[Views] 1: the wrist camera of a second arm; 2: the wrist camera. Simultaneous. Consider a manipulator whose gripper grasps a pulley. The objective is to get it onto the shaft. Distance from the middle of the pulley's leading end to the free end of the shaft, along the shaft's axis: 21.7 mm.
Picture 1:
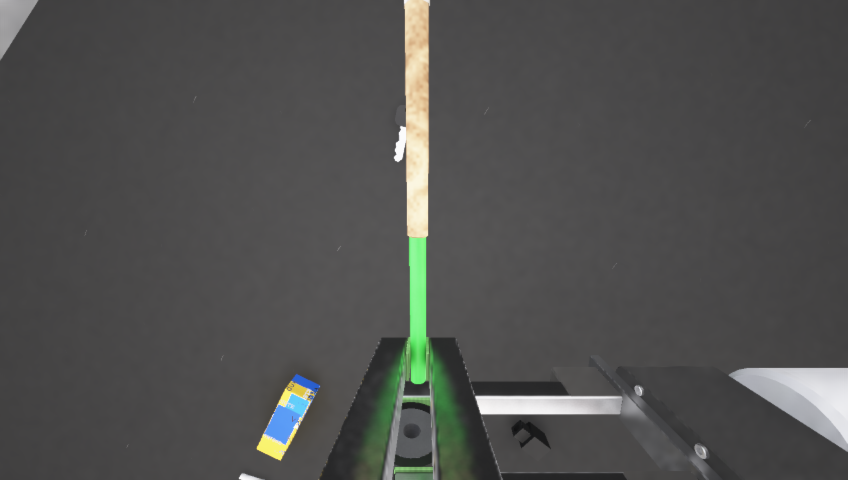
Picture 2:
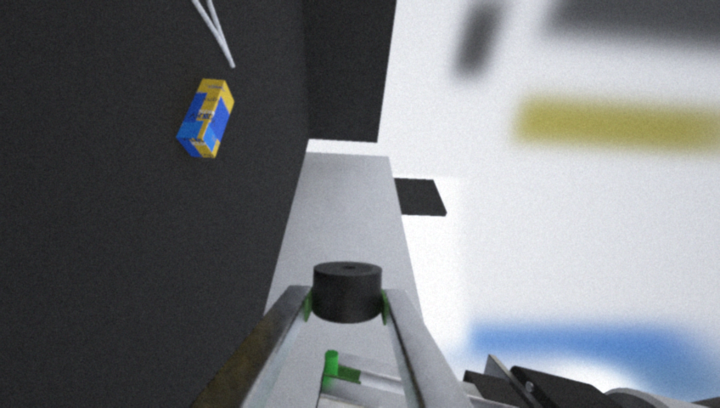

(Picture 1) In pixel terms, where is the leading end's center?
[411, 430]
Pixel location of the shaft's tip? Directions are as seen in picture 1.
[418, 379]
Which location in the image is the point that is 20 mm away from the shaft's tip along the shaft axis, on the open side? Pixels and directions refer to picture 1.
[418, 416]
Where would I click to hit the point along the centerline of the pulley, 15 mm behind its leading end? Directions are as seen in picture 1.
[410, 457]
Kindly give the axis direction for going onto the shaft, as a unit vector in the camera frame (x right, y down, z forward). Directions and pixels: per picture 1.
[0.00, -0.98, -0.20]
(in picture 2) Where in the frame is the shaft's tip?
[331, 353]
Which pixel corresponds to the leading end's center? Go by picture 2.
[346, 309]
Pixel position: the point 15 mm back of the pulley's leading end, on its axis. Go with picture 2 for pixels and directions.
[347, 280]
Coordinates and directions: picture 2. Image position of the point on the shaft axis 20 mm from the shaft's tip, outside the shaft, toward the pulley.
[333, 314]
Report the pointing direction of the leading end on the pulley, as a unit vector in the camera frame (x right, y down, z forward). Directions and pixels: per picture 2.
[-0.03, 1.00, -0.05]
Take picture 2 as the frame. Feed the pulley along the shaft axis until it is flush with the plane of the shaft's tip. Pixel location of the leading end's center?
[344, 350]
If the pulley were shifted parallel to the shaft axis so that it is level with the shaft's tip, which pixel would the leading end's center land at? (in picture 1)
[411, 389]
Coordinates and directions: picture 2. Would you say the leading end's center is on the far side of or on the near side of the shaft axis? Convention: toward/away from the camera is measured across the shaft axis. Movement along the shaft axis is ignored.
Far side
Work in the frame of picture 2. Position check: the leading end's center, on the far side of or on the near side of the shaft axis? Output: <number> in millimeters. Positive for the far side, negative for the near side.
3
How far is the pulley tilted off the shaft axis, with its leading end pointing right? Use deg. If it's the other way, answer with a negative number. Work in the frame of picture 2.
0
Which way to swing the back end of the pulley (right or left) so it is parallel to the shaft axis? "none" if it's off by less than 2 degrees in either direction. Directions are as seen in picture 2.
none
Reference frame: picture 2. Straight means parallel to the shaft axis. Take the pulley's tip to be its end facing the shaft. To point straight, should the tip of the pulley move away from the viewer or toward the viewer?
away
